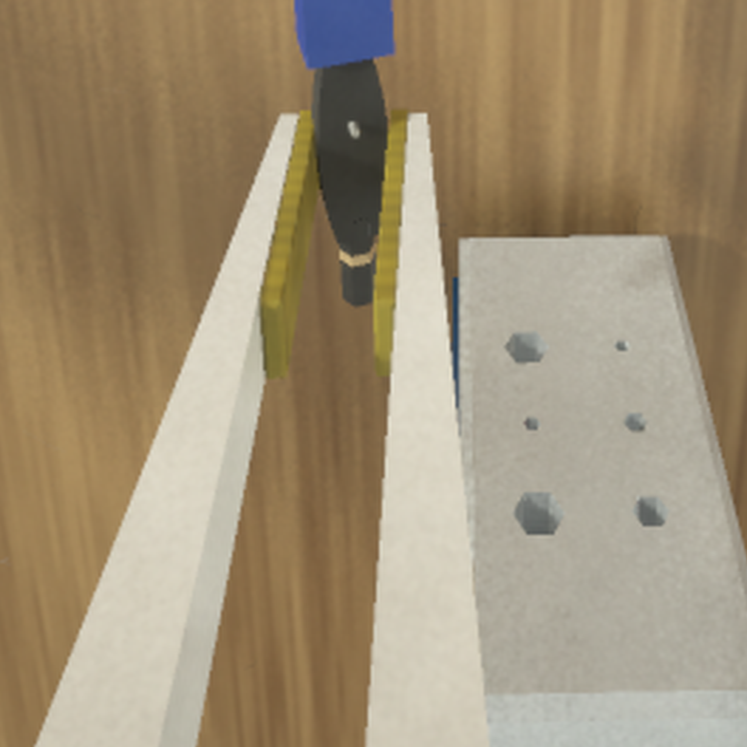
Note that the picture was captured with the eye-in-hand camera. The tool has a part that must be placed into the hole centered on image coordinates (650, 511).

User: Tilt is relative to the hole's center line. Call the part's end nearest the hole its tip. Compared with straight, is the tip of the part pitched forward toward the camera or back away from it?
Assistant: The tip is pitched forward toward the camera.
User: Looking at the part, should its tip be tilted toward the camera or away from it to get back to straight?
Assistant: away
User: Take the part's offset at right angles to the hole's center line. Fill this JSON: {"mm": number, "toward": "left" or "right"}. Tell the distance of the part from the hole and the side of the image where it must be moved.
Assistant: {"mm": 37, "toward": "right"}
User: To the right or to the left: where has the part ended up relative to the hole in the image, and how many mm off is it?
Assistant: To the left, 37 mm
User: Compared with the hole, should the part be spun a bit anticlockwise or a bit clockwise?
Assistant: clockwise
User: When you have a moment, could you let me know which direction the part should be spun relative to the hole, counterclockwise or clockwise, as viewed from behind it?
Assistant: Clockwise
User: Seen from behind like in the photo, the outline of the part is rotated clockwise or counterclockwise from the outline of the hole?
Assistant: counterclockwise
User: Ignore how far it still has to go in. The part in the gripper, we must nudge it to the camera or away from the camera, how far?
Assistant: To the camera, 6 mm.
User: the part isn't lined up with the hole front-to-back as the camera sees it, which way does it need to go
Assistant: forward, toward the camera
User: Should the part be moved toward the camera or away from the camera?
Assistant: toward the camera
